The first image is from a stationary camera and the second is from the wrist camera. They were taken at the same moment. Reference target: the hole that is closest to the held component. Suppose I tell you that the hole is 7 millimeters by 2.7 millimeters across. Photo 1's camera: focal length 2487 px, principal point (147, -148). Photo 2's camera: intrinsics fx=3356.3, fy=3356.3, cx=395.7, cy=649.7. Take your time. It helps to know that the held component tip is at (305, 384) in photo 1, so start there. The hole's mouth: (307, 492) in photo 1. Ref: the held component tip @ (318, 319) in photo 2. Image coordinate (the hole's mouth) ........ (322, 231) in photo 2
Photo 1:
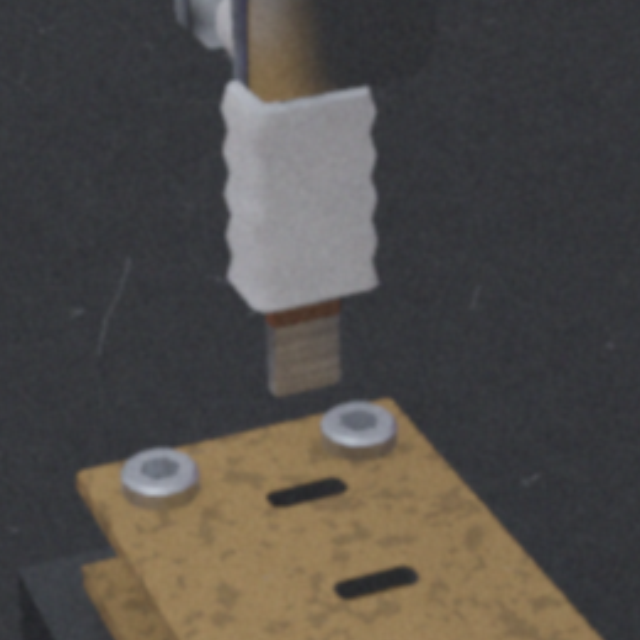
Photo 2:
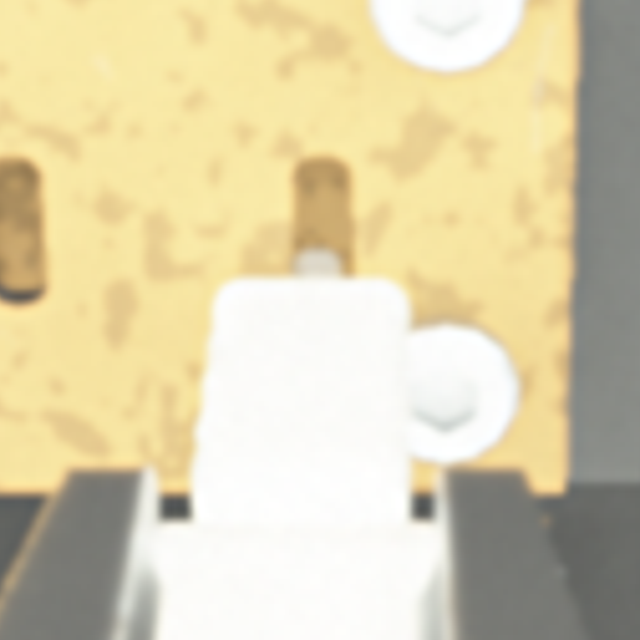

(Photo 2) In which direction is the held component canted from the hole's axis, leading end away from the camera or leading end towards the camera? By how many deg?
0 deg

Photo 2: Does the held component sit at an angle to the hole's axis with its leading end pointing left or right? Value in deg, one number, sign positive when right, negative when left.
0
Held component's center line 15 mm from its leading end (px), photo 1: (300, 217)
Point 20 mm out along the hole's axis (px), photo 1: (302, 276)
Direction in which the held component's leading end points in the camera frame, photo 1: [0.04, 0.94, 0.33]
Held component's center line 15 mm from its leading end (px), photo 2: (309, 470)
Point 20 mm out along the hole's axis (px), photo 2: (312, 413)
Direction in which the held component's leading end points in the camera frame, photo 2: [0.00, -0.46, 0.89]
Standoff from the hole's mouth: 10.2 mm
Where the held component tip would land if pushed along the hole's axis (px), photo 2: (323, 232)
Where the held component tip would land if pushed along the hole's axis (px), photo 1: (307, 492)

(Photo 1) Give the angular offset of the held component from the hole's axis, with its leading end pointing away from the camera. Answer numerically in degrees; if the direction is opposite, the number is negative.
0
